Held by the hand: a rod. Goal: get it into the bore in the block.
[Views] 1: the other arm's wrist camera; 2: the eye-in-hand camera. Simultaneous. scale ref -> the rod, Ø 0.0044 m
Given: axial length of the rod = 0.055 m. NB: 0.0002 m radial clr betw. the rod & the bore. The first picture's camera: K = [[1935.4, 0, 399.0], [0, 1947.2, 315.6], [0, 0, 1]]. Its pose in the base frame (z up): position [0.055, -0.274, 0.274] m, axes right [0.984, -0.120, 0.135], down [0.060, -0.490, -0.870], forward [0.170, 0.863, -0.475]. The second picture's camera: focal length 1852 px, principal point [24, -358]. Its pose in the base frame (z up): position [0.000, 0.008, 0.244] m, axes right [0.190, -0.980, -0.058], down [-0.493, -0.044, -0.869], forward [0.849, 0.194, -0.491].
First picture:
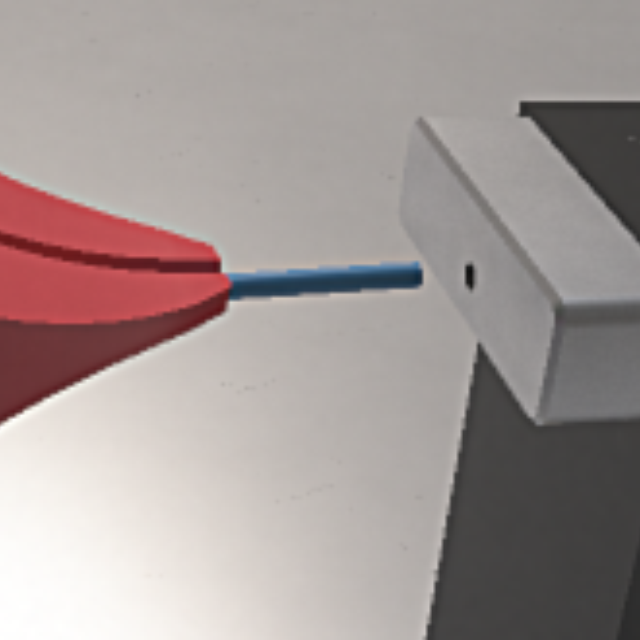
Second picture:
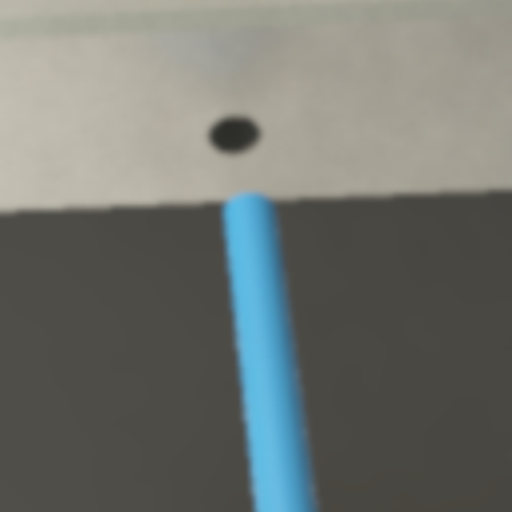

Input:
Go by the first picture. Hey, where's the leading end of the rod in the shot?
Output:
[418, 274]

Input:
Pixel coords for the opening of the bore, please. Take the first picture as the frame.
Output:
[470, 276]

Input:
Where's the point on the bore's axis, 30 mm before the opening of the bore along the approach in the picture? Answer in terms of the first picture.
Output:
[305, 281]

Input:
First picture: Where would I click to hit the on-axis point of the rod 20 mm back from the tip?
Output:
[306, 282]

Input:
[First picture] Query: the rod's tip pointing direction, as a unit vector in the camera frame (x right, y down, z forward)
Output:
[0.95, -0.07, 0.30]

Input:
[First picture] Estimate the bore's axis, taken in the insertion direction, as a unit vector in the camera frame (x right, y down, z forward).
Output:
[0.94, -0.03, 0.33]

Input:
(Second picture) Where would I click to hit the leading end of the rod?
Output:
[250, 210]

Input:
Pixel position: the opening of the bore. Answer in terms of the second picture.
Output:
[234, 135]

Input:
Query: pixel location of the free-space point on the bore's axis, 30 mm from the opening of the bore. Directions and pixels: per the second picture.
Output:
[273, 417]

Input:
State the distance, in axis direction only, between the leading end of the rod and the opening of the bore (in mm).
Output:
9.8

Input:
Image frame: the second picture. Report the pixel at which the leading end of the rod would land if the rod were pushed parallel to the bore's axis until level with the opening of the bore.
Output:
[238, 128]

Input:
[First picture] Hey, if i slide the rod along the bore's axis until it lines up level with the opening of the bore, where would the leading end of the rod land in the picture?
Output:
[471, 273]

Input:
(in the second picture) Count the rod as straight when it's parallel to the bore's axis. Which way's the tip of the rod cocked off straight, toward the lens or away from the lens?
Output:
Toward

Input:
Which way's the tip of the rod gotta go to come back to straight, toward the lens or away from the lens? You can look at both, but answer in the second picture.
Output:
Away

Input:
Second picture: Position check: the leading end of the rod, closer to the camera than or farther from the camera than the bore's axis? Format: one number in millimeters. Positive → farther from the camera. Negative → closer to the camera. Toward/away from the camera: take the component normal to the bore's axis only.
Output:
-0.8

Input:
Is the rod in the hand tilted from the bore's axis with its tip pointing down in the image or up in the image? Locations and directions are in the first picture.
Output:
Up

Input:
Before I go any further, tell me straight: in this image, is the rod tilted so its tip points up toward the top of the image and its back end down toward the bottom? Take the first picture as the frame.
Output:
Yes
